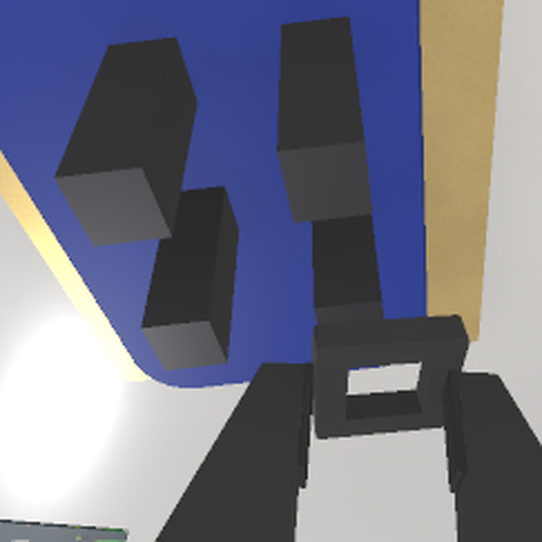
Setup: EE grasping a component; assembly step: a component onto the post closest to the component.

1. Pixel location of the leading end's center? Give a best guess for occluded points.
[382, 367]

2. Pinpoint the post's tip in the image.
[351, 327]

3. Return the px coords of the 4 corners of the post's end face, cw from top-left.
[313, 308], [382, 300], [386, 345], [324, 352]

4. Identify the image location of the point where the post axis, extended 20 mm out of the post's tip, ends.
[360, 435]

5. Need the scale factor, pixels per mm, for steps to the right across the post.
6.4

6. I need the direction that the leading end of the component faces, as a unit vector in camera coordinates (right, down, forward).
[-0.18, -0.76, 0.62]

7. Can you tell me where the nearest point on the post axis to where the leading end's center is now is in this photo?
[354, 367]

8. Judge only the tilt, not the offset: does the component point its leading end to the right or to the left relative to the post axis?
Left

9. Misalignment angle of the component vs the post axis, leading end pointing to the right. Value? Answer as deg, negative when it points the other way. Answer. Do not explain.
-5

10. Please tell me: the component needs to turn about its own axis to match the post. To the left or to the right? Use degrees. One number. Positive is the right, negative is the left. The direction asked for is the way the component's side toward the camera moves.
-10

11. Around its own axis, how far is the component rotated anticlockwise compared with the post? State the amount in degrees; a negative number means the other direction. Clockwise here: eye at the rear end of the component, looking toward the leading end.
-10

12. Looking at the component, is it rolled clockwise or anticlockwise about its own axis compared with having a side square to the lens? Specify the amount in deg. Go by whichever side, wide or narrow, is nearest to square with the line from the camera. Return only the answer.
Clockwise, 14°
